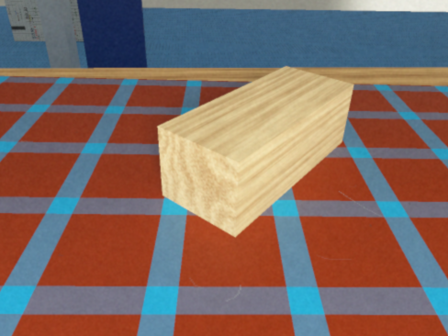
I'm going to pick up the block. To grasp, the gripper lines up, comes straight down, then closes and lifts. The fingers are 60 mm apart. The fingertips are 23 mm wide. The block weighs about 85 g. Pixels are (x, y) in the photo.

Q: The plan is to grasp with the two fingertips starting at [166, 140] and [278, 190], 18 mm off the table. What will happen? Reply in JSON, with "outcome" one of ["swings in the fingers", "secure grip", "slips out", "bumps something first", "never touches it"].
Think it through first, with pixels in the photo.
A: Way in: clear.
The fingers overlap it by 17 mm from their tips.
Width at the pads: 40 mm
Once gripped, the pads press on it head-on.
Weight: about 85 g
Center of mass: [265, 135], 35 mm horizontally from the middle of where it's gripped
The pads can hold that.
Answer: {"outcome": "secure grip"}
